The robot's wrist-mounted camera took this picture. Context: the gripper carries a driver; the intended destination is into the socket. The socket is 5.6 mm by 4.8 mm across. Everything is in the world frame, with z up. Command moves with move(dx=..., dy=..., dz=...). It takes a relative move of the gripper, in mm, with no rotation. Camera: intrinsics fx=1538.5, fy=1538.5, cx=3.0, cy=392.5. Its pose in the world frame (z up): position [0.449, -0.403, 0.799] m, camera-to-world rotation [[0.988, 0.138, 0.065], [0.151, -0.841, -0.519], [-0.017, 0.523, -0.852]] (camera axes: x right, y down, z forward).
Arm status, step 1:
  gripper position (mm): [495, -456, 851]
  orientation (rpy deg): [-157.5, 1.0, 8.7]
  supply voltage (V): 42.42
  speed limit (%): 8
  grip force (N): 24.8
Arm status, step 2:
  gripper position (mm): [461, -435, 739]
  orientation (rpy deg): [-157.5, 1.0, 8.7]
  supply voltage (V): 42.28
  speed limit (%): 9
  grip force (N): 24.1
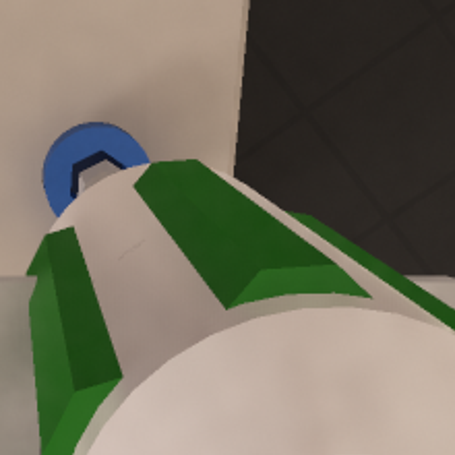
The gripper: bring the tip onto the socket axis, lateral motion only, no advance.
move(dx=0, dy=0, dz=0)
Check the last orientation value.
[-157.5, 1.0, 8.7]
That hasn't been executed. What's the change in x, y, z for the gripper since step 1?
[-34, 21, -112]
